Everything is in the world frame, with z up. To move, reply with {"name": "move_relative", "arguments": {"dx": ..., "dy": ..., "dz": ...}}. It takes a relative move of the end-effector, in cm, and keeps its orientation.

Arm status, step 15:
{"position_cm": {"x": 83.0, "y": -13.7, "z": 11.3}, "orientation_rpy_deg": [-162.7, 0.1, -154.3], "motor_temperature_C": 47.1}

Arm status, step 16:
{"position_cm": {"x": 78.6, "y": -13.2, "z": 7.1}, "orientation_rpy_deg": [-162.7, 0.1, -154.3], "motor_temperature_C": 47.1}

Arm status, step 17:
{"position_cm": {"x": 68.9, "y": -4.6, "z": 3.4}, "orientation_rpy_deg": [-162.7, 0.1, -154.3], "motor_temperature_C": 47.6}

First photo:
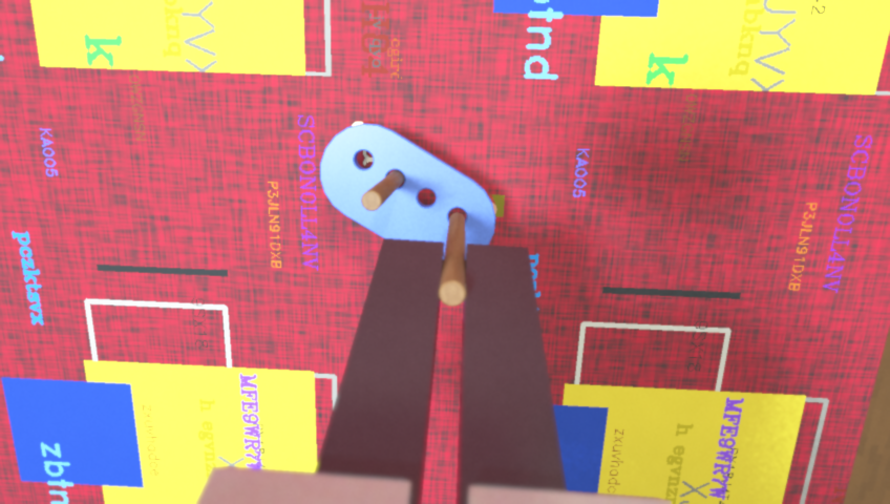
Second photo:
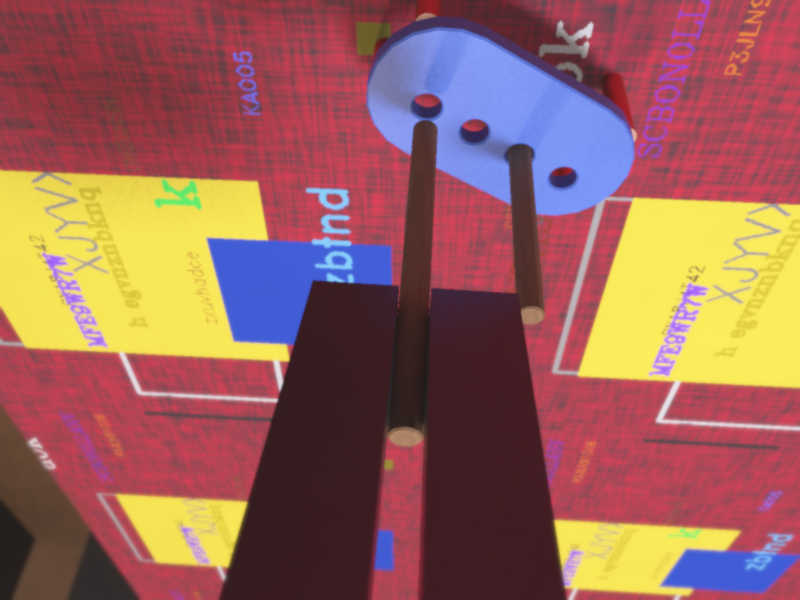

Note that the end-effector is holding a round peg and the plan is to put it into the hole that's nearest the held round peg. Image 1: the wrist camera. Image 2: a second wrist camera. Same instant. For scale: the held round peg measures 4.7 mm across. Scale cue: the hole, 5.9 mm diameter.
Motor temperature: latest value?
47.6 C
